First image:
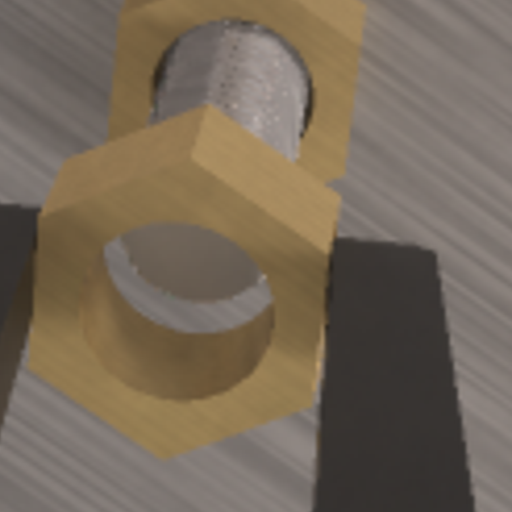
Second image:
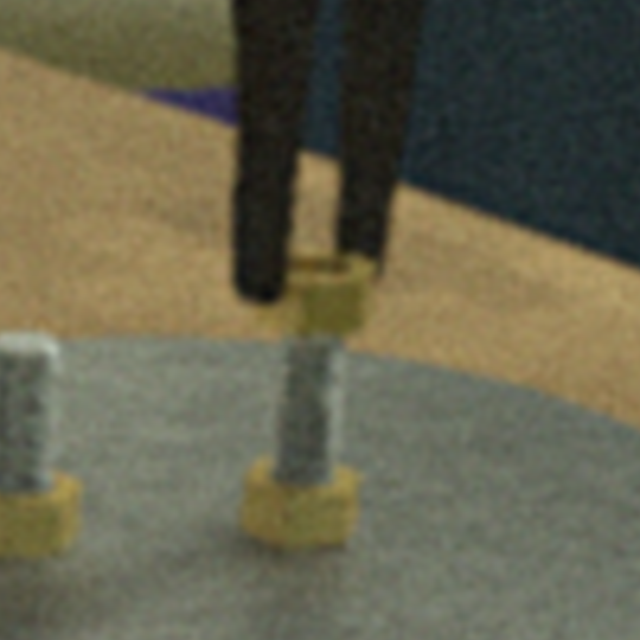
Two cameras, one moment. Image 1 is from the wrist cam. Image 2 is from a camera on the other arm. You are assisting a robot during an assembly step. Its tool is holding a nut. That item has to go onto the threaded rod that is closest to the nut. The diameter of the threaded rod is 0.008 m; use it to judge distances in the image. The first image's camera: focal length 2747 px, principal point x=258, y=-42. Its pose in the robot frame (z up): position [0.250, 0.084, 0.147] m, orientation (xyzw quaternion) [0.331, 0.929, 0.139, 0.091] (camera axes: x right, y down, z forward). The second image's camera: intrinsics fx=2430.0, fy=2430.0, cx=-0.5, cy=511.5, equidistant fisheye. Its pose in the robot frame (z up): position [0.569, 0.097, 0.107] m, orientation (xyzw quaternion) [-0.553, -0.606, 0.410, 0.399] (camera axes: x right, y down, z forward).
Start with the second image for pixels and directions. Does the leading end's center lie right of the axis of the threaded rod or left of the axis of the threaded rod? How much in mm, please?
0.0 mm
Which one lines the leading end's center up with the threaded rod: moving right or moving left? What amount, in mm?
0.0 mm
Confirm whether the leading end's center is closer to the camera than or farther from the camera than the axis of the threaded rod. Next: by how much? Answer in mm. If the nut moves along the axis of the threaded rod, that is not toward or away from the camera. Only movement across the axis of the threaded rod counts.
0.0 mm
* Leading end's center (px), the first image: x=196, y=248
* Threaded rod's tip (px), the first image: x=200, y=231
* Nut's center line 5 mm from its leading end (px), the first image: x=181, y=294
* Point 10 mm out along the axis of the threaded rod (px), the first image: x=177, y=326
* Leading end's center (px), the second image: x=313, y=321
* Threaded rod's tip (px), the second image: x=312, y=336
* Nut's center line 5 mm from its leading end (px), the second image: x=315, y=280
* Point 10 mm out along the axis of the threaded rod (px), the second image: x=318, y=254
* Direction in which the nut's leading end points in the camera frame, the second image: [-0.01, 0.93, 0.36]
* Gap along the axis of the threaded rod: 1.9 mm
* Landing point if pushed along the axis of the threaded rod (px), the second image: x=312, y=336
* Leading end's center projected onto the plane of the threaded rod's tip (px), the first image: x=199, y=231
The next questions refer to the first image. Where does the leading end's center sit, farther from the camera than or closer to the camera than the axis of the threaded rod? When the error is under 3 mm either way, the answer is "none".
none
